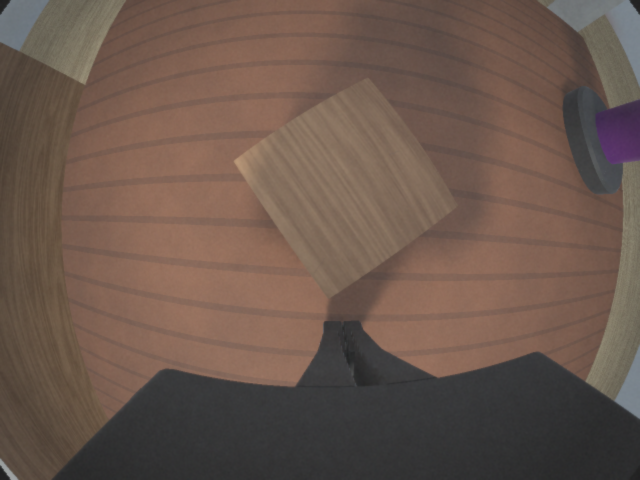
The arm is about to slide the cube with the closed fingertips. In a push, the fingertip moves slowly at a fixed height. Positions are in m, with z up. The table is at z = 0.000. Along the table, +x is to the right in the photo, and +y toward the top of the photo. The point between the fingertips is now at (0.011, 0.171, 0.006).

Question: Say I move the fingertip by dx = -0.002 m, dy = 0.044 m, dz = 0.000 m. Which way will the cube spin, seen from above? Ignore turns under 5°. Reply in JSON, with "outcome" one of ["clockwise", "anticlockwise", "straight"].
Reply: {"outcome": "clockwise"}

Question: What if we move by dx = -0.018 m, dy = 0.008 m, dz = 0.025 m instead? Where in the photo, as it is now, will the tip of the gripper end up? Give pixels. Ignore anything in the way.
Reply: (295, 347)

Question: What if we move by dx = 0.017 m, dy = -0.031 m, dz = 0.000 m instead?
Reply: (372, 385)

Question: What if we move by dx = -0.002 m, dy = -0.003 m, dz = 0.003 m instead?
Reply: (336, 343)
